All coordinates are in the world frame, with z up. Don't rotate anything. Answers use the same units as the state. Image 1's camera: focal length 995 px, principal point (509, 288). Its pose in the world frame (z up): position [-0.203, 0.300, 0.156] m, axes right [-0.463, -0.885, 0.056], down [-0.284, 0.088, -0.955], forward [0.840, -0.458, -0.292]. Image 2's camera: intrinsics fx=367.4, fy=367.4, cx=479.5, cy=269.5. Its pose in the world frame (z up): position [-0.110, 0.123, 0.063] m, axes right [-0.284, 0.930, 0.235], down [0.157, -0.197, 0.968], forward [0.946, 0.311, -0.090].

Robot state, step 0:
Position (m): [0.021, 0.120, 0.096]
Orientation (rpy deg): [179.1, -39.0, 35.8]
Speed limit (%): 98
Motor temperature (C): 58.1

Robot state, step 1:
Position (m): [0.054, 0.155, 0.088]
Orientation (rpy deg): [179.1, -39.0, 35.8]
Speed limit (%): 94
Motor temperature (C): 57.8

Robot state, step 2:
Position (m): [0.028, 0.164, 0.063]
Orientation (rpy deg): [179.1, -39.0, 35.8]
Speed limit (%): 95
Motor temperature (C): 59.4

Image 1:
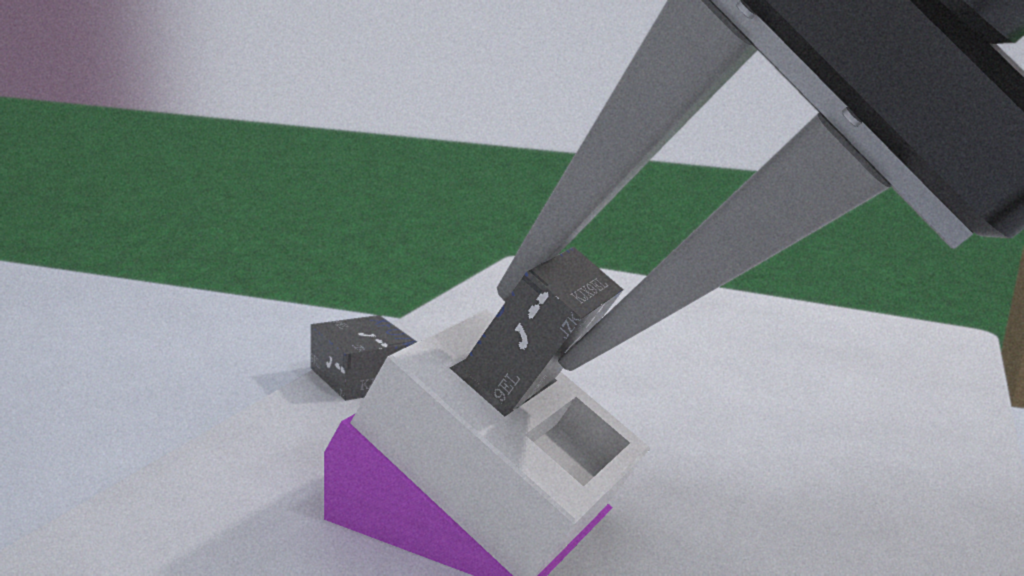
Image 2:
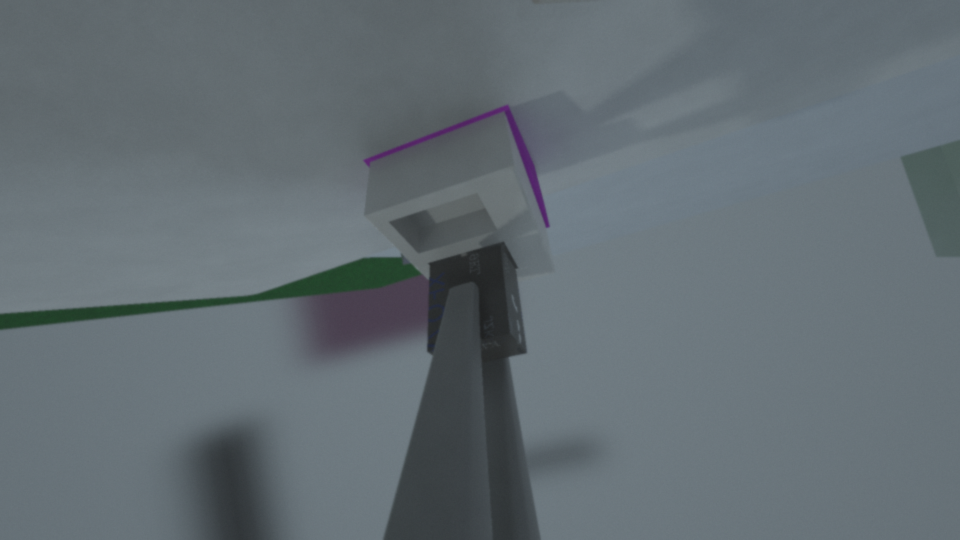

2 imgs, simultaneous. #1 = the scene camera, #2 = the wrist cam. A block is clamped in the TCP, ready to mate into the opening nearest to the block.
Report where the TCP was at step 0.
[0.021, 0.120, 0.096]
